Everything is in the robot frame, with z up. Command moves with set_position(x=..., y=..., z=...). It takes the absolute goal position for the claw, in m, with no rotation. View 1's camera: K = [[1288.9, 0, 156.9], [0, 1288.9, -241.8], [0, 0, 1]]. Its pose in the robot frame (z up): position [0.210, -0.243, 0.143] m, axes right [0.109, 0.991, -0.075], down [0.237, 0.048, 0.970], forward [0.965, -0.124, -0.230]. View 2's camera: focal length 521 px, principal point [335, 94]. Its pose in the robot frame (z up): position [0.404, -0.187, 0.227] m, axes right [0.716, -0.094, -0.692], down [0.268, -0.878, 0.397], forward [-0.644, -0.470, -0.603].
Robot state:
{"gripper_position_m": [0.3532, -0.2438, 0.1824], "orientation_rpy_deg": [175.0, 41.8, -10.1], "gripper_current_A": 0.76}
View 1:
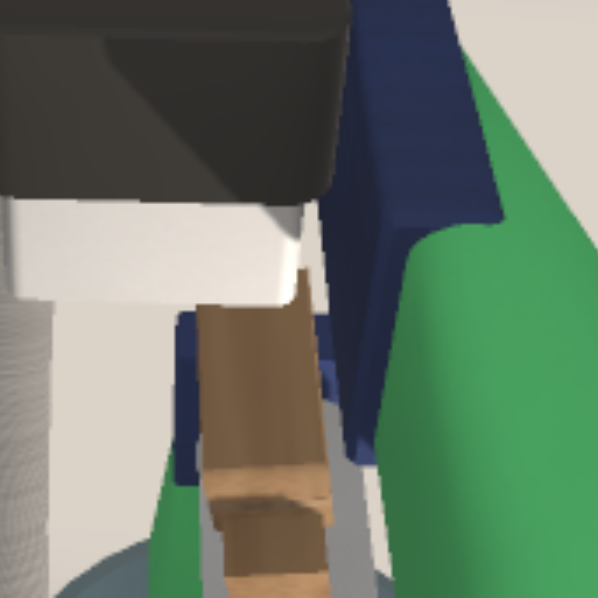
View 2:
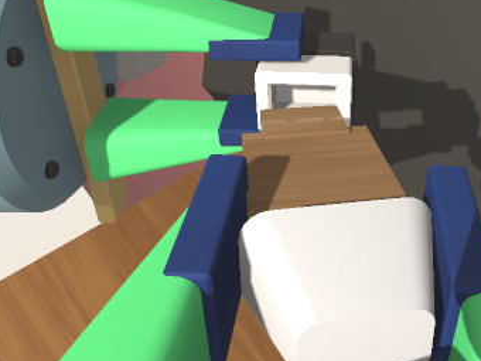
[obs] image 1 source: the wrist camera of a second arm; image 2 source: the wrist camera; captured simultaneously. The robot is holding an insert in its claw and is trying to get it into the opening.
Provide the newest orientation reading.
[175.0, 41.8, -10.1]
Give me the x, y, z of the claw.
[0.3532, -0.2438, 0.1824]
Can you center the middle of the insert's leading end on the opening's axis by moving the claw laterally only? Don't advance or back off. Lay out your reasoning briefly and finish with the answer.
Now at [0.3532, -0.2438, 0.1824]
Move by [-0.0018, -0.0088, 0.0012]
x: 0.3532 - 0.0018 = 0.3514
y: -0.2438 - 0.0088 = -0.2526
z: 0.1824 + 0.0012 = 0.1836
Answer: set_position(x=0.3514, y=-0.2526, z=0.1836)
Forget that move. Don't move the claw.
set_position(x=0.3532, y=-0.2438, z=0.1824)
